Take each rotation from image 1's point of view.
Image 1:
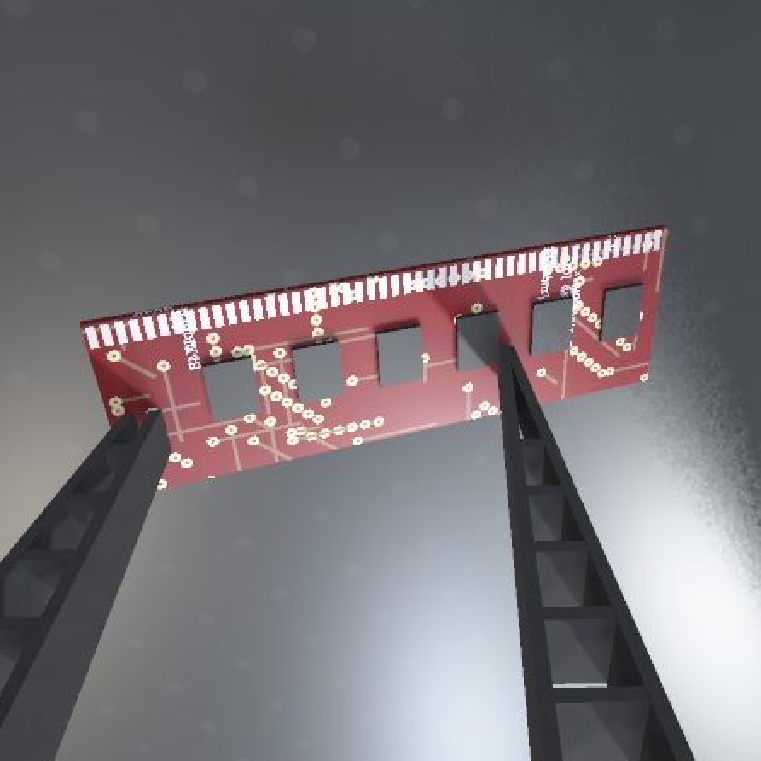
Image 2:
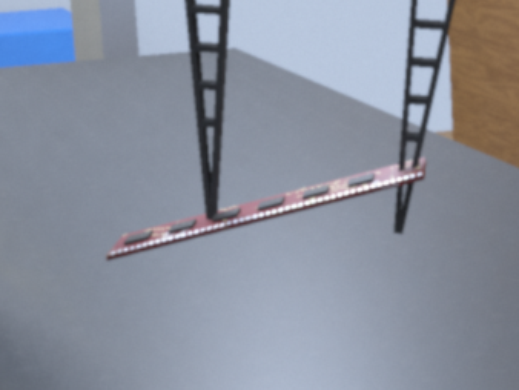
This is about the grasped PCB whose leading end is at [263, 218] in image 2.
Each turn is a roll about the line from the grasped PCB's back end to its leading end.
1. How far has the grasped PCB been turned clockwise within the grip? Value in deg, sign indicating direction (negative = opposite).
-18.9

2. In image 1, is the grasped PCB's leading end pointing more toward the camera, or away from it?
toward
